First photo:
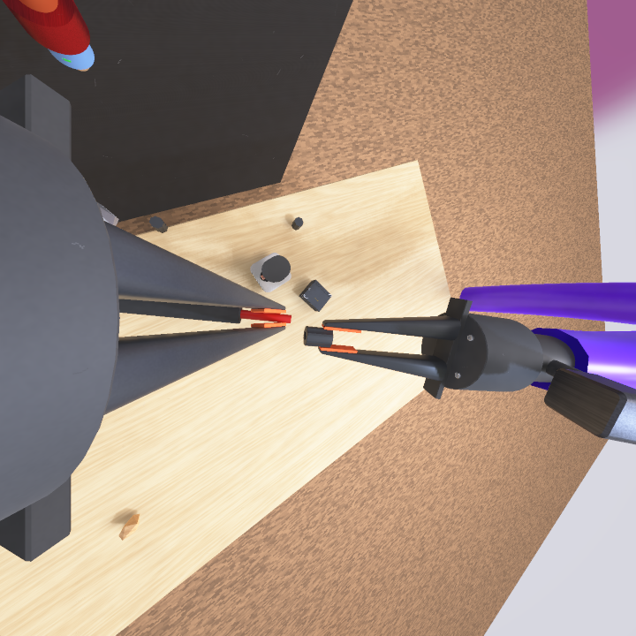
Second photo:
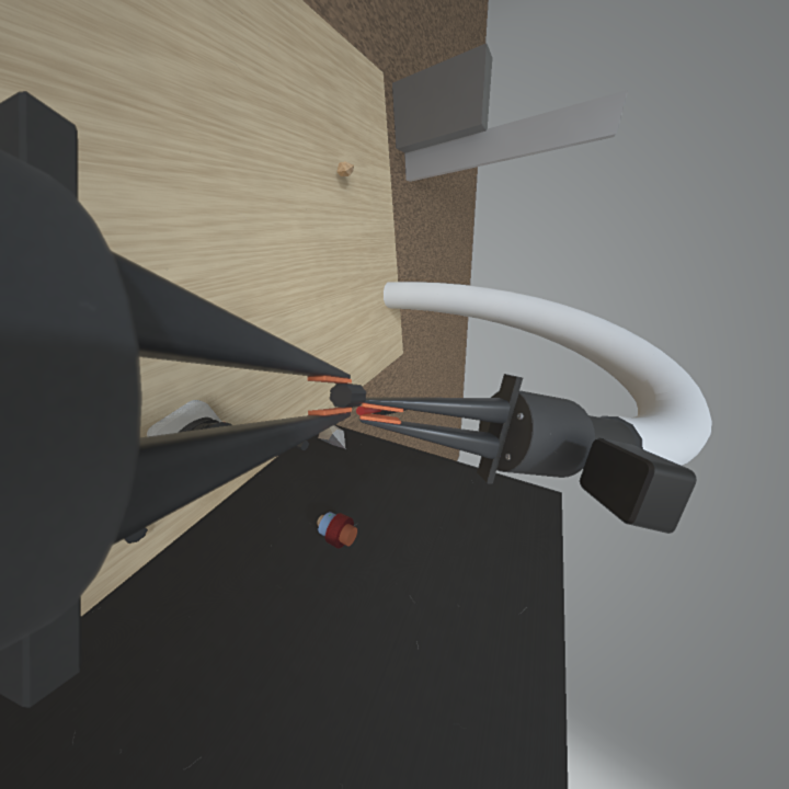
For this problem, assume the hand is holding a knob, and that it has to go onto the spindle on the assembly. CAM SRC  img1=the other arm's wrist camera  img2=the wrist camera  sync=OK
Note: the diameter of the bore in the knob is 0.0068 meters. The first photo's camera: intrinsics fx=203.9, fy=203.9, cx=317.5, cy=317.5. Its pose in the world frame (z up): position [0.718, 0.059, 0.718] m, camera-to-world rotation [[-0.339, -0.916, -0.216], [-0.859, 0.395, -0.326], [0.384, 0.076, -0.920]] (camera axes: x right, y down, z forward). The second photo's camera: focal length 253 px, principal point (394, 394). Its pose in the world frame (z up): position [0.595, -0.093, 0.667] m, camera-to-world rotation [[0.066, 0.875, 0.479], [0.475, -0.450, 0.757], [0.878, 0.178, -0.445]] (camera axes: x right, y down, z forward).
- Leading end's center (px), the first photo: (305, 335)
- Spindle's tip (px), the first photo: (290, 319)
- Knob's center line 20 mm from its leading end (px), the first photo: (329, 337)
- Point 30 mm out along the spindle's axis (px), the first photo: (328, 323)
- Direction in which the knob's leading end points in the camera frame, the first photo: [-0.96, -0.10, -0.25]
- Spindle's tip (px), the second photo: (360, 410)
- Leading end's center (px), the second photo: (356, 395)
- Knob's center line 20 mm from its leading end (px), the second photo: (340, 395)
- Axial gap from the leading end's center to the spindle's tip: 12.4 mm
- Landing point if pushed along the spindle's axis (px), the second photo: (364, 395)
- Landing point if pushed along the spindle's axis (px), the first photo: (289, 334)
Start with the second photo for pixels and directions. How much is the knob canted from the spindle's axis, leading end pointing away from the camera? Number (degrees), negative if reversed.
-1
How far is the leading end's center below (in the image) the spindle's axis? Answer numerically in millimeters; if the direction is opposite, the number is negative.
-10.9
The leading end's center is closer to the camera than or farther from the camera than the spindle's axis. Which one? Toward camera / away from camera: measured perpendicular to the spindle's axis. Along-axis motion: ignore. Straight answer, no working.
Closer
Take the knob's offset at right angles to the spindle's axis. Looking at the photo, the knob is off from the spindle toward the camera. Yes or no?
Yes
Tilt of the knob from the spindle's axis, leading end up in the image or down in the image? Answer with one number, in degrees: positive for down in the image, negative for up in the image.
0
